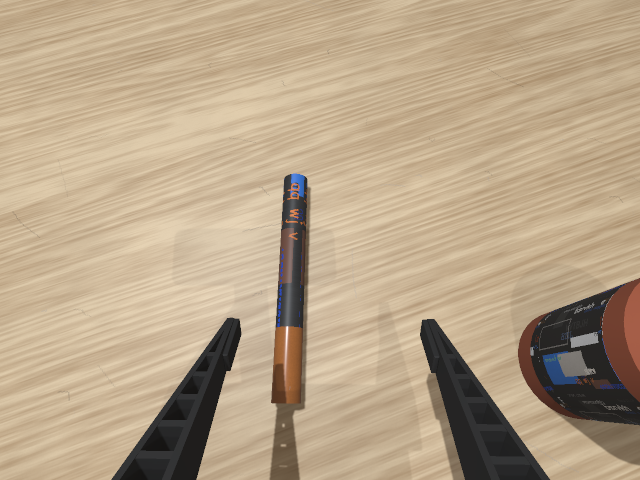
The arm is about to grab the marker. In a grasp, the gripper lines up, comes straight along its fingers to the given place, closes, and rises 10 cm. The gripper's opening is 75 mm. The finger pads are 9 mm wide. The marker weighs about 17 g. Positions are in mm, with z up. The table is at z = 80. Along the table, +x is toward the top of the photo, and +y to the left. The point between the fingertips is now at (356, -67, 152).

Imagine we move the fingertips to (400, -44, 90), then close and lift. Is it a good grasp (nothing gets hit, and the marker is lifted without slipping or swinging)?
Yes
